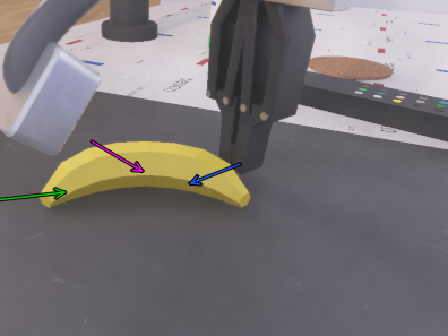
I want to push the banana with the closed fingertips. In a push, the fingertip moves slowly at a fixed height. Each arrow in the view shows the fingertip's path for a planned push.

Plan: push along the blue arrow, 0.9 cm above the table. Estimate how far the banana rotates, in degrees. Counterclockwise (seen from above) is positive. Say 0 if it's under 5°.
-23
